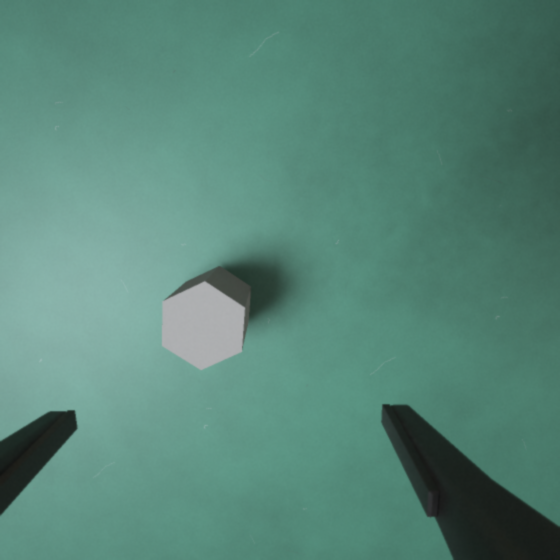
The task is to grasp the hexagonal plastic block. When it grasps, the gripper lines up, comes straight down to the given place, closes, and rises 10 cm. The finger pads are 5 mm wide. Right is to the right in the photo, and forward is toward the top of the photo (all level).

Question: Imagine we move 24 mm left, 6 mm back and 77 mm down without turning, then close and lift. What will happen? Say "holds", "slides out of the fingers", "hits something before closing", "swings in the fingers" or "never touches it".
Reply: never touches it

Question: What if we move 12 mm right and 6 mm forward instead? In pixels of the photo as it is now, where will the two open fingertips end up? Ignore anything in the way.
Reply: [125, 394] and [432, 388]

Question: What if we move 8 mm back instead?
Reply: [81, 446] and [379, 440]

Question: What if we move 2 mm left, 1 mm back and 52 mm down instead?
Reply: [143, 342] and [336, 339]

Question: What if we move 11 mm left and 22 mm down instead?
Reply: [81, 376] and [325, 371]

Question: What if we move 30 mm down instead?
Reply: [127, 364] and [354, 360]

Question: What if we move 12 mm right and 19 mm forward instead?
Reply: [120, 342] and [436, 337]

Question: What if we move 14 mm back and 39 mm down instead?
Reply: [140, 390] and [347, 386]

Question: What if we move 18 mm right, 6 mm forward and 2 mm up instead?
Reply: [148, 400] and [460, 394]
